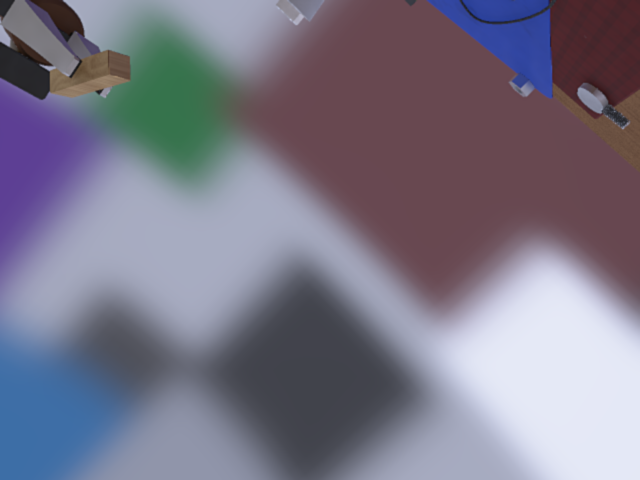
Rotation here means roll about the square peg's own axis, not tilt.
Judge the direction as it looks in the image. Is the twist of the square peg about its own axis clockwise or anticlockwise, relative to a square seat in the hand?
anticlockwise

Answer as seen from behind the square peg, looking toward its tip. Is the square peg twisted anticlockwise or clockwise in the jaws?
clockwise

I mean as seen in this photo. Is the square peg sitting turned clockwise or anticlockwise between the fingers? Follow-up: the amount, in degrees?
18° anticlockwise

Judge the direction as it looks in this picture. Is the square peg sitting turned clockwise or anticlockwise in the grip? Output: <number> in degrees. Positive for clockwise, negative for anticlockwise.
-18
